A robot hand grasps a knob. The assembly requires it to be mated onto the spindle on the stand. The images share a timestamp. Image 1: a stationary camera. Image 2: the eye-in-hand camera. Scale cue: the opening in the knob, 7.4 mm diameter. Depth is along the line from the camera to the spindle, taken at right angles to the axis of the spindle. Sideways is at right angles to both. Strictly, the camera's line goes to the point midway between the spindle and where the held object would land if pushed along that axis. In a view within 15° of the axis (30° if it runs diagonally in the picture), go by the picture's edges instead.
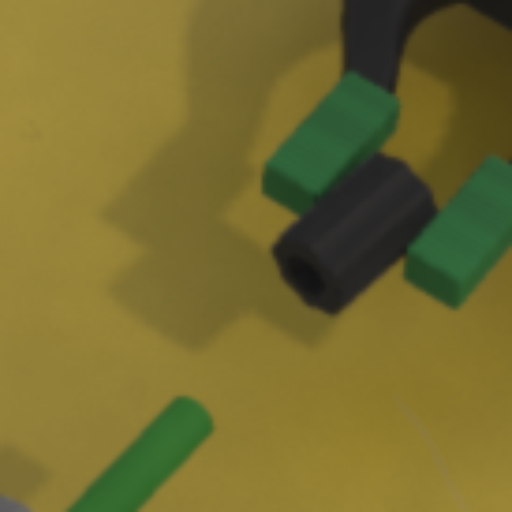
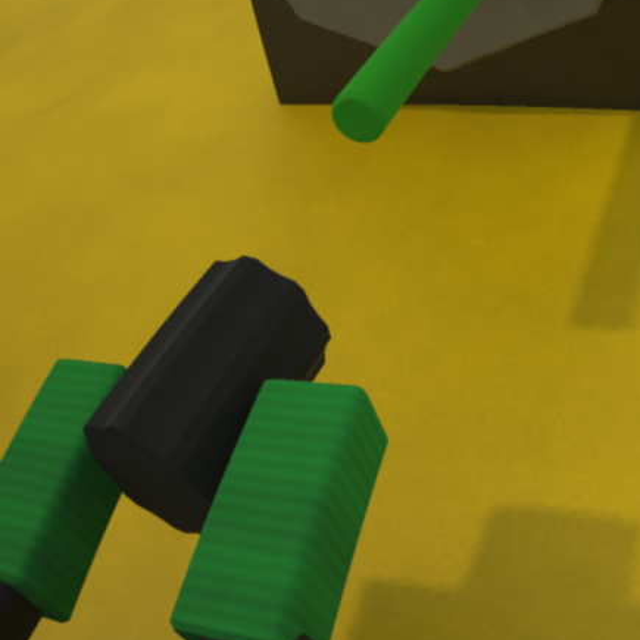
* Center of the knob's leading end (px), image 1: (306,276)
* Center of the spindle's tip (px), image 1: (196,412)
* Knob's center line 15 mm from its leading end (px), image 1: (376,215)
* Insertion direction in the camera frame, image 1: [-0.61, 0.57, -0.55]
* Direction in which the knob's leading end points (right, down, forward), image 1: [-0.69, 0.55, -0.48]
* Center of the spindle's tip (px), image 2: (355,120)
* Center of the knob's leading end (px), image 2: (268,313)
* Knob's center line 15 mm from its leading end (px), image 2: (184,431)
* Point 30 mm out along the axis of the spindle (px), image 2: (234,297)
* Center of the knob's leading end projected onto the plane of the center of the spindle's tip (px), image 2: (381,136)
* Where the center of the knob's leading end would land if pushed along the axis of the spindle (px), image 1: (178,409)
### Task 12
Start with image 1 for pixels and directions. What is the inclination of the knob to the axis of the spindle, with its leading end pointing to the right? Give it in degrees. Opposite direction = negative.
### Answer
-4
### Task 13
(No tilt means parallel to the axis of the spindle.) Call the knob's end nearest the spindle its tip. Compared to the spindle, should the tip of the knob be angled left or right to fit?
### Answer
Right.
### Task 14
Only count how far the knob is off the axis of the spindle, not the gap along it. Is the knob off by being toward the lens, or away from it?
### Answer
Away from the lens, 3.1 mm.
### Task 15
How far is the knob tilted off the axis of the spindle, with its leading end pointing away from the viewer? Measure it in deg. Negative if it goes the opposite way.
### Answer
4
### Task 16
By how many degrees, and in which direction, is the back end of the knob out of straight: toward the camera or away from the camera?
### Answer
4°, toward the camera
